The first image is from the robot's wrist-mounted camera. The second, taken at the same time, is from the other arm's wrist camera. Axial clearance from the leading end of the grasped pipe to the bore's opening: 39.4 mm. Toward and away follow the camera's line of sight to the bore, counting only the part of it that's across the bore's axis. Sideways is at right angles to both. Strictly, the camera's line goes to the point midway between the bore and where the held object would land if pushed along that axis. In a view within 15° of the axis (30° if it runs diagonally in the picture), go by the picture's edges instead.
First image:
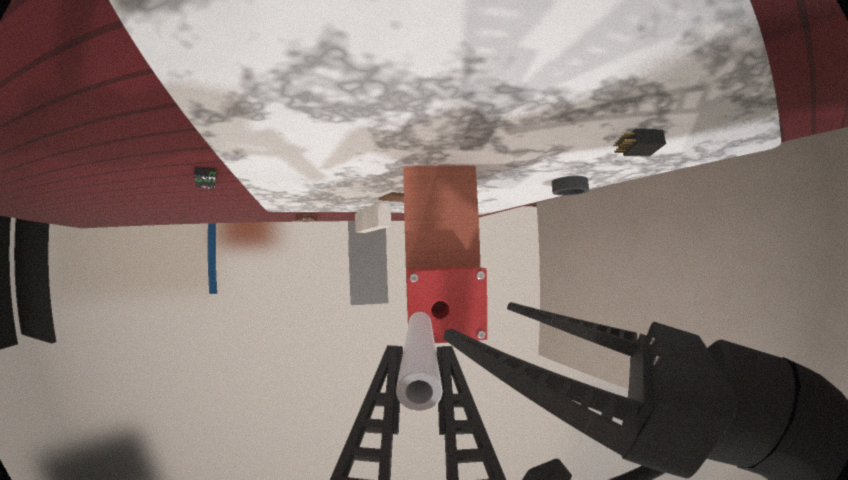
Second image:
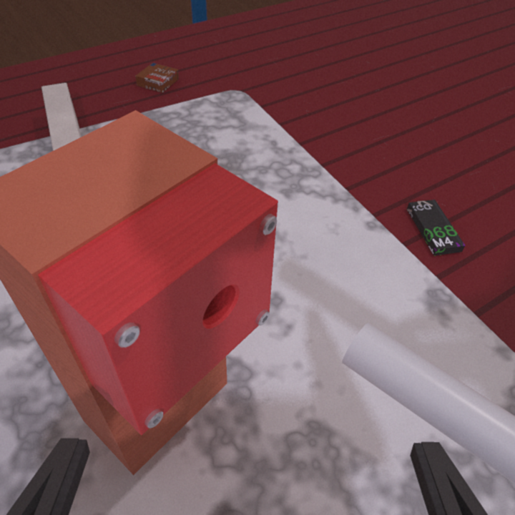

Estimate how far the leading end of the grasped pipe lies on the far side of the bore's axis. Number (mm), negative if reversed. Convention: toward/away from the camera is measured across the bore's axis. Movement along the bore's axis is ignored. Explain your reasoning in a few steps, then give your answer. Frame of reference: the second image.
The second image: tip at x=356, y=342, bore at x=221, y=306
The first image: tip at x=419, y=322, bore at x=440, y=310
Let g be the gap along the axis, d the offset away from the second image's camera, and s the offset downward in the second image
s ≈ -15.4 mm
In the second image it looks 38.8 mm out along the axis: 0.9 g + 0.43 d + 0.02 s = 38.8
In the first image it looks 1.1 mm out along the axis: 0.21 g - 0.98 d - 0.07 s = 1.1
Solving: g = 39.4 mm, d = 8.4 mm
=> 8.4
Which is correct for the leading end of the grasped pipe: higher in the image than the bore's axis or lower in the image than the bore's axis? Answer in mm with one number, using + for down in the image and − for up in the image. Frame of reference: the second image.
-15.4
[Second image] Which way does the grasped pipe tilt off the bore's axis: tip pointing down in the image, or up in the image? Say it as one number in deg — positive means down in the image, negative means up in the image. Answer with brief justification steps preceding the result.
Tip at x=356, y=342
30 mm back along its center line: x=448, y=404
If it were straight, that would be at x=447, y=406
The difference has a component of 2.0 px up in the image
At about 3.62 px/mm, that's 2.0 / 3.62 = 0.6 mm
Its rear end leans asin(0.6 / 30) = 1° that way, so its tip points down in the image
=> 1
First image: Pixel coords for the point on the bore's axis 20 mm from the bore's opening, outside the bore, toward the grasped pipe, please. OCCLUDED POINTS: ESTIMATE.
x=443, y=315
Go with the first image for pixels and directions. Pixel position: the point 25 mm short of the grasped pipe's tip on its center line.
x=419, y=331
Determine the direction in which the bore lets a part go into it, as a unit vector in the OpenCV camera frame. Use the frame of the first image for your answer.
[-0.04, 0.05, 1.00]
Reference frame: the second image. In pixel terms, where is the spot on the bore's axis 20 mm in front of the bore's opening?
x=269, y=343
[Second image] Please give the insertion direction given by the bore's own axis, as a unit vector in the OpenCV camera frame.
[-0.75, -0.51, 0.42]
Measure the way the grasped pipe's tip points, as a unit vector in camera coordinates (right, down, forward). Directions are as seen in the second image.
[-0.77, -0.50, 0.40]
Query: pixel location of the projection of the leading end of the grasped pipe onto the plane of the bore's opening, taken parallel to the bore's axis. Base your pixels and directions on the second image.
x=258, y=275
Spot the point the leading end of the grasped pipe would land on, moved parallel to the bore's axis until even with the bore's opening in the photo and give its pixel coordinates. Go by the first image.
x=418, y=311
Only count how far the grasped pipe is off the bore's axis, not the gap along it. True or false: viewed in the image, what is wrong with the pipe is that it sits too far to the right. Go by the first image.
False
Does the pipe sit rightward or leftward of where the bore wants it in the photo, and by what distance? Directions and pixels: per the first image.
Leftward, 17.5 mm
